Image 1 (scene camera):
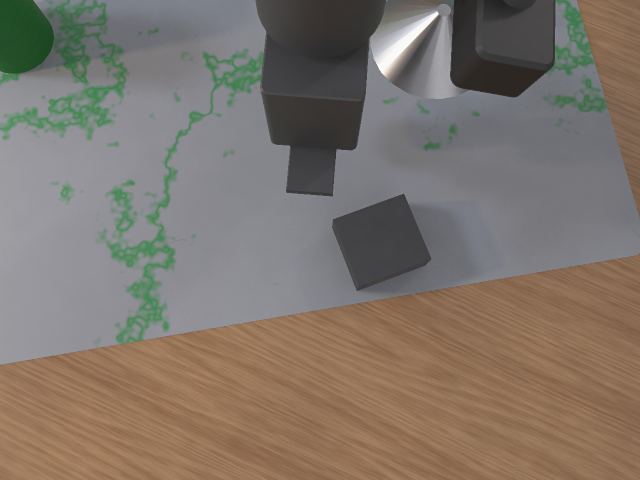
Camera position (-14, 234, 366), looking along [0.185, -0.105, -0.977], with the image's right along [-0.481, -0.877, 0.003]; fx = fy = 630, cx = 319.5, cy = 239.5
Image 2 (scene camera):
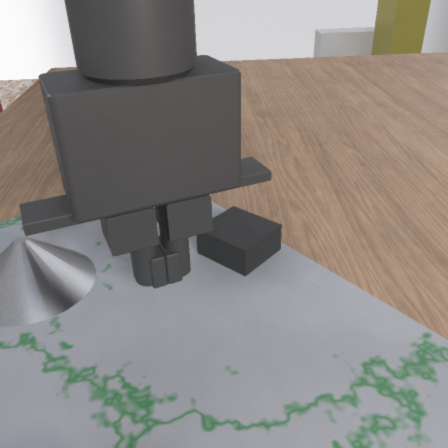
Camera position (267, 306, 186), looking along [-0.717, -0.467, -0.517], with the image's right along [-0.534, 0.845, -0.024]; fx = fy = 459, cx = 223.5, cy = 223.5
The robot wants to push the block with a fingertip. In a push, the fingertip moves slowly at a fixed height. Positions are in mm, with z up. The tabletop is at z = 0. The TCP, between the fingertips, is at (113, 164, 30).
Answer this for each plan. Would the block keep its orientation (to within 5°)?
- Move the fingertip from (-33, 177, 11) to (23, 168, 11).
Yes.
